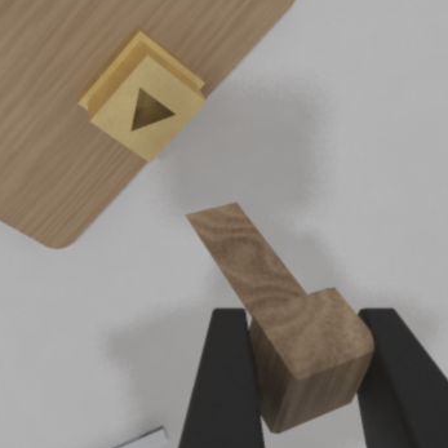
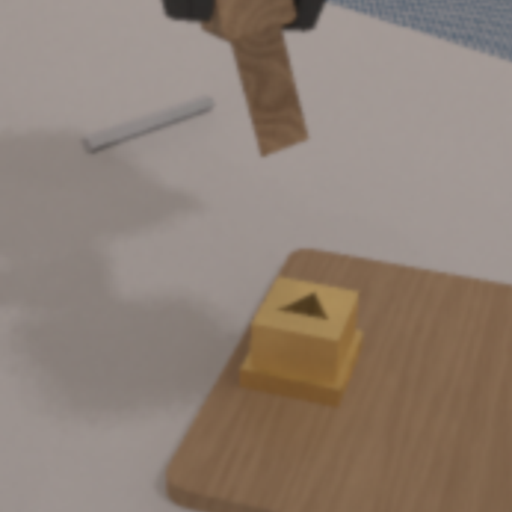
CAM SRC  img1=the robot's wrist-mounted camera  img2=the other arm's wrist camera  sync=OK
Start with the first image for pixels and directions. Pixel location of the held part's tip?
(208, 220)
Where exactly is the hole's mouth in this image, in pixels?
(148, 111)
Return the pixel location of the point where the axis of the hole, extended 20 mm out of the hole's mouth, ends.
(160, 142)
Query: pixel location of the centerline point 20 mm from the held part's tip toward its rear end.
(252, 284)
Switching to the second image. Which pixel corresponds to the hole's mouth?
(306, 307)
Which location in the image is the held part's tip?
(279, 144)
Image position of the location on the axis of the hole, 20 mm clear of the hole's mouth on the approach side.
(311, 242)
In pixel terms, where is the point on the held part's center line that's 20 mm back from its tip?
(260, 71)
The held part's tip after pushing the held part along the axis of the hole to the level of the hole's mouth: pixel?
(271, 298)
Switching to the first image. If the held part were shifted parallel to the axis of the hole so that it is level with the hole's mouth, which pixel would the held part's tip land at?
(172, 133)
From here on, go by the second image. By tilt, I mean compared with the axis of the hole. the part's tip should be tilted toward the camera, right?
no
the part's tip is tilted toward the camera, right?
yes
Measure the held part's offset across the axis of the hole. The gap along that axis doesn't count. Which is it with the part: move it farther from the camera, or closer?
Move it closer to the camera, 3.5 mm.
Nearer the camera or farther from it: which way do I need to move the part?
Nearer the camera.
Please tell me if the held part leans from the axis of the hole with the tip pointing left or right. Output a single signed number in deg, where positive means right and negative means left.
17
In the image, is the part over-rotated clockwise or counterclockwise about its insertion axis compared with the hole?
counterclockwise
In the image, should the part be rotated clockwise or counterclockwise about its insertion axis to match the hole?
clockwise
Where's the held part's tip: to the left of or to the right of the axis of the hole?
Left
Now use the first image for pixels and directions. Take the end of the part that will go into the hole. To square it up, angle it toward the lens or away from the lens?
Away from the lens
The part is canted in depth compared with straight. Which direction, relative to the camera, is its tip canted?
Toward the camera
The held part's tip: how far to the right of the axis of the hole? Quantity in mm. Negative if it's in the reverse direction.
4.2
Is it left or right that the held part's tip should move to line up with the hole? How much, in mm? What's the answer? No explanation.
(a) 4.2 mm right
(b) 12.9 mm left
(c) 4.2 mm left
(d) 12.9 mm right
c
